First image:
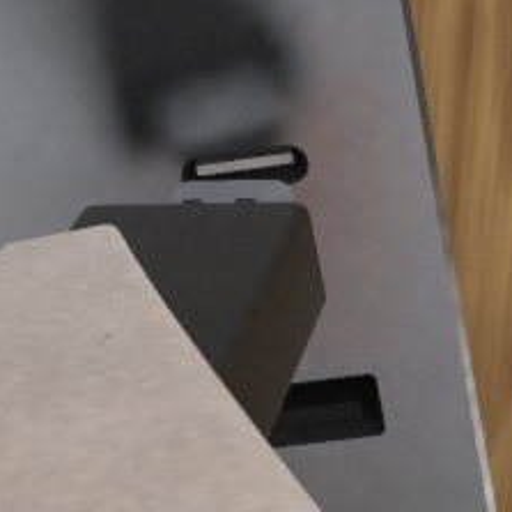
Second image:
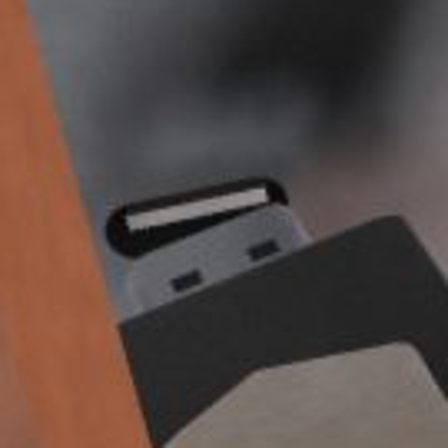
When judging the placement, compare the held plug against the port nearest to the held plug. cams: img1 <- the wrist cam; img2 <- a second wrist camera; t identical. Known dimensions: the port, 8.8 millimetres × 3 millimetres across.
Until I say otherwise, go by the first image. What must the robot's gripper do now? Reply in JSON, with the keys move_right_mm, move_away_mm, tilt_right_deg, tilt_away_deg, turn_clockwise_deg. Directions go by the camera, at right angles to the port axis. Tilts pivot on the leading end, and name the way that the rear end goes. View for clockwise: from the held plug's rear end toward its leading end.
{"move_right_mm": 0.7, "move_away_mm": -0.1, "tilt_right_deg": 16, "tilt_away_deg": 2, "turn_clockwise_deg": 2}
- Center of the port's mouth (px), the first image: (244, 170)
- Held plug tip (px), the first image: (235, 196)
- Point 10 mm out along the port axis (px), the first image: (245, 255)
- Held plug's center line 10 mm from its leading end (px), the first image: (189, 276)
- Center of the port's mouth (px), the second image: (196, 218)
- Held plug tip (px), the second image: (210, 249)
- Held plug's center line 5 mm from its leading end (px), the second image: (242, 309)
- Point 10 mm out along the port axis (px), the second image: (195, 339)
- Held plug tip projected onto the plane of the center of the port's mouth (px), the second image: (210, 215)
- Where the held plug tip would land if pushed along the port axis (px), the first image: (235, 171)
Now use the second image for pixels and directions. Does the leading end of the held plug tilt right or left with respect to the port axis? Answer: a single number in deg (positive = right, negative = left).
-16
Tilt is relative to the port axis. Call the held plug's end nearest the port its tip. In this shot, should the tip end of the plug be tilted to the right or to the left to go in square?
It should be tilted to the right.
